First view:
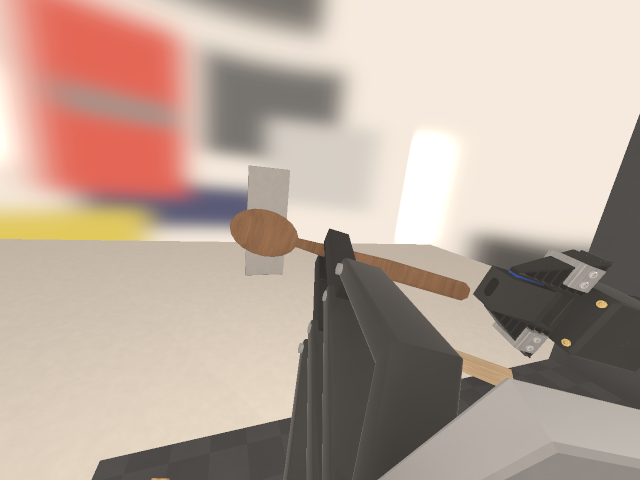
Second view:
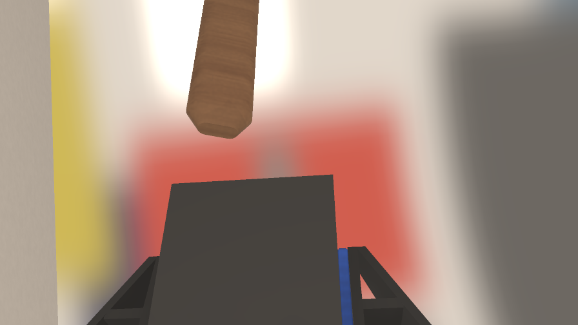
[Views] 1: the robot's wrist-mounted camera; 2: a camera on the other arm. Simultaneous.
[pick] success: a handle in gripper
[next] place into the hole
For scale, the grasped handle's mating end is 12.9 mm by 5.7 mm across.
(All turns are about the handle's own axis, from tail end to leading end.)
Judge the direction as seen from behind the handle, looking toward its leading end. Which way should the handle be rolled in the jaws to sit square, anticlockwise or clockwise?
clockwise
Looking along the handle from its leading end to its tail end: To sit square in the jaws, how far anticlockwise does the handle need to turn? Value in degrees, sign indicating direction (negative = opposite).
29
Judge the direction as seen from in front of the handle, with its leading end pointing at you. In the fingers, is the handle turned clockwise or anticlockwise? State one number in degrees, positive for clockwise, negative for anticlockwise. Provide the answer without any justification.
29
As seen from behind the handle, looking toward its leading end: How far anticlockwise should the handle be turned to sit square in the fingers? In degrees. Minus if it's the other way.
-29
